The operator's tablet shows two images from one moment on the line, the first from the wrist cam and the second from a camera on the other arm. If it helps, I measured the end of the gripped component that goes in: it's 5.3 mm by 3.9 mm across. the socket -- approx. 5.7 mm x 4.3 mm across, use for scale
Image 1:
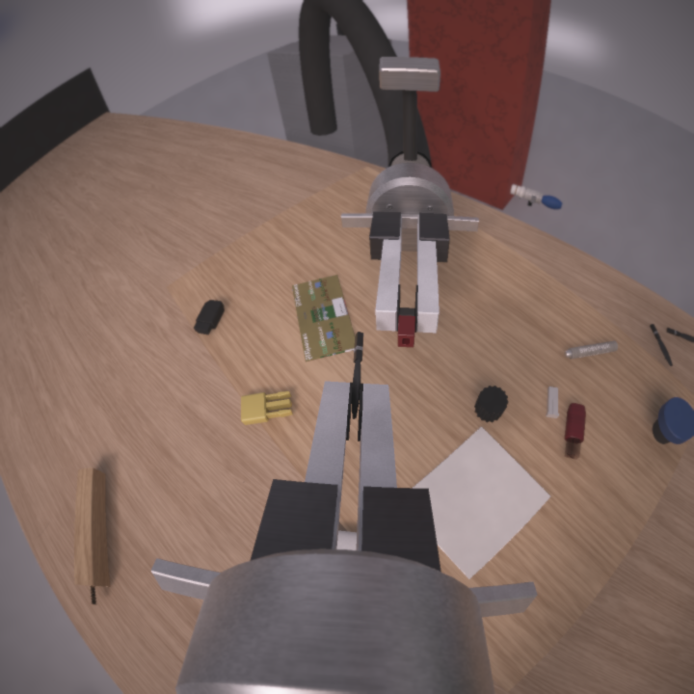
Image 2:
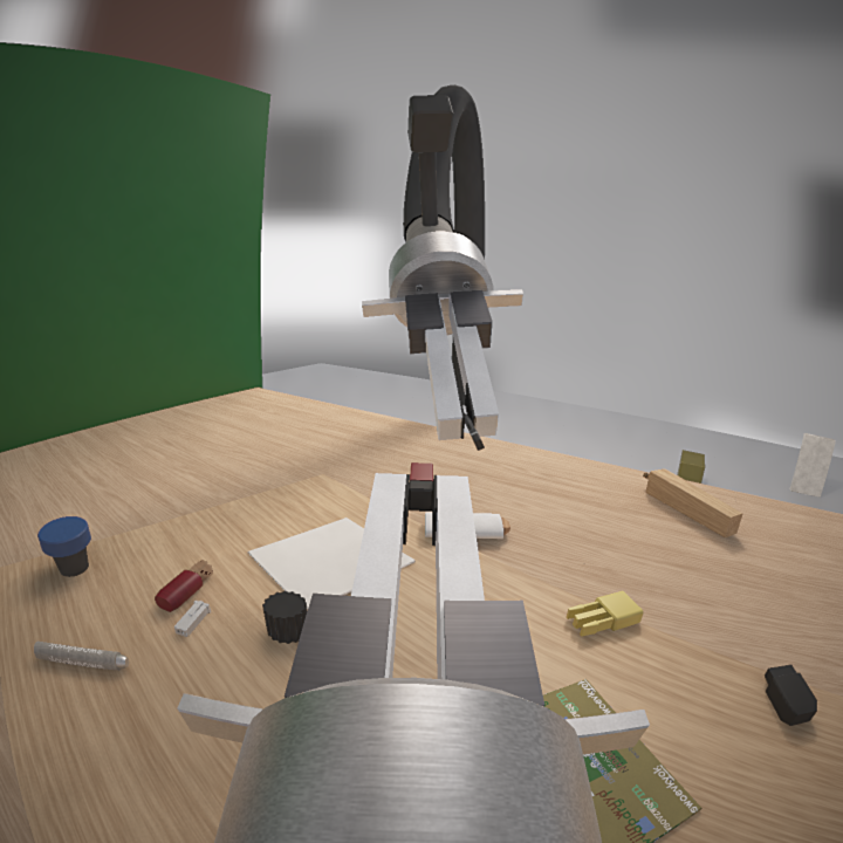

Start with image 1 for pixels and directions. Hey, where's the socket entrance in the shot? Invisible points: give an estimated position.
x=405, y=341

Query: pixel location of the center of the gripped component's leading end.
x=359, y=334

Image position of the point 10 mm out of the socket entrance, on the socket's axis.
x=405, y=354

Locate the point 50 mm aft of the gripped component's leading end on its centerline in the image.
x=354, y=415

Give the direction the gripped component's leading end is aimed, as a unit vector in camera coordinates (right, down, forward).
[0.06, -0.85, 0.53]

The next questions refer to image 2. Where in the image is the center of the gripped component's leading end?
x=479, y=445

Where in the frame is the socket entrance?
x=421, y=473

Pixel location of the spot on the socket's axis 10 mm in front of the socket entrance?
x=421, y=463

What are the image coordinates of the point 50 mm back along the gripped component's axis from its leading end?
x=465, y=416

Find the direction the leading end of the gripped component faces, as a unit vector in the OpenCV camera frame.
[0.05, 0.28, -0.96]

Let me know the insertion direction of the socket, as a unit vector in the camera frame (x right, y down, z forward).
[-0.02, 0.39, -0.92]

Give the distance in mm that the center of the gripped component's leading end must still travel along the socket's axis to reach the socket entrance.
6.6 mm

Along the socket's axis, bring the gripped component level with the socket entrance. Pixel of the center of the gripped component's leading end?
x=480, y=451

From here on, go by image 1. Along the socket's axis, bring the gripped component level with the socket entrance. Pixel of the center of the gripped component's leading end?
x=360, y=325

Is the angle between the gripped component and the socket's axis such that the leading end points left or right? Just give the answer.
Left

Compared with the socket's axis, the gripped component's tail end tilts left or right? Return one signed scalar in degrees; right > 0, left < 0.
3.9

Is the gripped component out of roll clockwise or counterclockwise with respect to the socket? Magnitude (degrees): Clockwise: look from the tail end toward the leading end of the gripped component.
Hard to tell from this view: somewhere between 45.0 deg clockwise and 17.0 deg clockwise. I'd look again from closer, or from another side.

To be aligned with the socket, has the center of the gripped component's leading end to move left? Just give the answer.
No

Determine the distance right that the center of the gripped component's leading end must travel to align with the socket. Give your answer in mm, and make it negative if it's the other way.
27.8

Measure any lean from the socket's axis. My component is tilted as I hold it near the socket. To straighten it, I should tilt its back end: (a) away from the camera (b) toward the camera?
b

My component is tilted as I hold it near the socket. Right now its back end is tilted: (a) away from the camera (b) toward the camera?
a

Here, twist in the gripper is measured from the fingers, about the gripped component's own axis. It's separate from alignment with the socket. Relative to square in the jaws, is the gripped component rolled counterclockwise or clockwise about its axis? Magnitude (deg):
Hard to tell from this view: probably between 37.0 deg clockwise and 8.0 deg clockwise. A closer look or another angle would help.

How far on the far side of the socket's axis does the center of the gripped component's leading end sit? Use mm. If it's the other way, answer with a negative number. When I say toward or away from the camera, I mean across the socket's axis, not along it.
-10.3

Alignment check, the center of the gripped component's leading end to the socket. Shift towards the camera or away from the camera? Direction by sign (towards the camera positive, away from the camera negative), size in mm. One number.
-10.3

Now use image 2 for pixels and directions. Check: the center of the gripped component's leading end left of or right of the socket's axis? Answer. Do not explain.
Right

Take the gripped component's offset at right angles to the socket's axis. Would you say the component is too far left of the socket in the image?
No
